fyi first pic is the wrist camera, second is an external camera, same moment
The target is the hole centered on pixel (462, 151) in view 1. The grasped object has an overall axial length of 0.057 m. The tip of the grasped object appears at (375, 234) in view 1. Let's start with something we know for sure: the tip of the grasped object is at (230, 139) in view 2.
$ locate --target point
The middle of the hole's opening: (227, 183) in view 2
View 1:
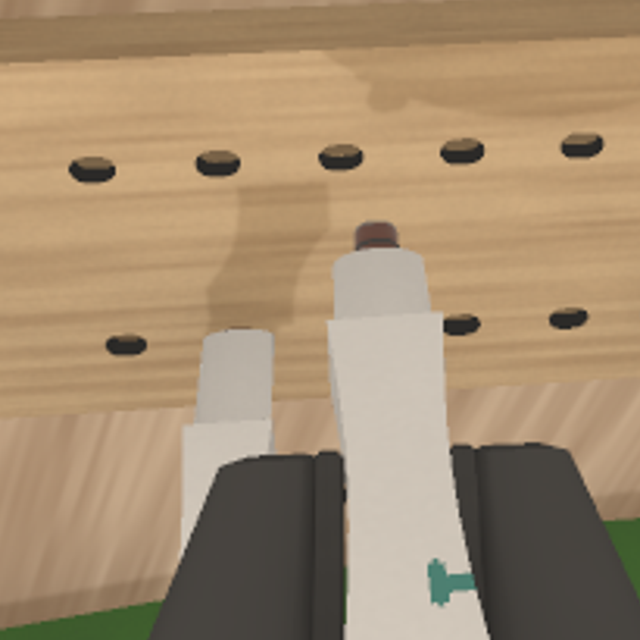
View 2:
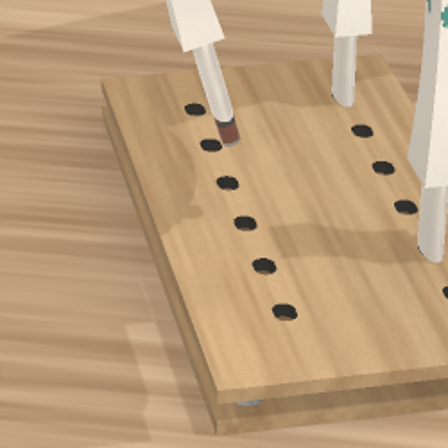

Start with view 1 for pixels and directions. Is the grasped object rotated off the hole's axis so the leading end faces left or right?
left

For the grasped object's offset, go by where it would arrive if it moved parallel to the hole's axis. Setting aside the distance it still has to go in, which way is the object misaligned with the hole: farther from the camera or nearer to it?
Nearer

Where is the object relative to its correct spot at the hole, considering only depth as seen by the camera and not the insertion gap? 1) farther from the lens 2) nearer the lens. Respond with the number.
2

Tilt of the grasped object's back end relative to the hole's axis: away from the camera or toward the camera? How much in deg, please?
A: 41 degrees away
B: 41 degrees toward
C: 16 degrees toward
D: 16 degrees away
C

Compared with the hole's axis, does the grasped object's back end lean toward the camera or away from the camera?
toward

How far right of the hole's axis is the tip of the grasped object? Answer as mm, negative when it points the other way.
-9.2

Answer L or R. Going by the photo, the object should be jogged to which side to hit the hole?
R
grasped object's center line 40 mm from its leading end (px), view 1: (405, 547)
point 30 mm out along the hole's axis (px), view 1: (495, 390)
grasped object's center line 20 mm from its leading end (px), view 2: (196, 26)
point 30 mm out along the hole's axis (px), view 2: (231, 11)
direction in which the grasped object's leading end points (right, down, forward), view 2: [0.27, 0.80, 0.54]
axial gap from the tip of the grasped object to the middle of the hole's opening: 13.1 mm
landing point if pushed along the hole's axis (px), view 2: (229, 214)
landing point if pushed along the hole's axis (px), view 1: (371, 142)

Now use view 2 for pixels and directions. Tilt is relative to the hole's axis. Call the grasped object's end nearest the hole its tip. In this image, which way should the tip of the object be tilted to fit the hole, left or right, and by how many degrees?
Left, 16 degrees

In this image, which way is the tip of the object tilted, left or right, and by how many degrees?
Right, 16 degrees

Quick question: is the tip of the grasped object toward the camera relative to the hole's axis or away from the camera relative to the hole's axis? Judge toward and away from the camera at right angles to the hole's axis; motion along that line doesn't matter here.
toward

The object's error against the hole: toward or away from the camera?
Toward
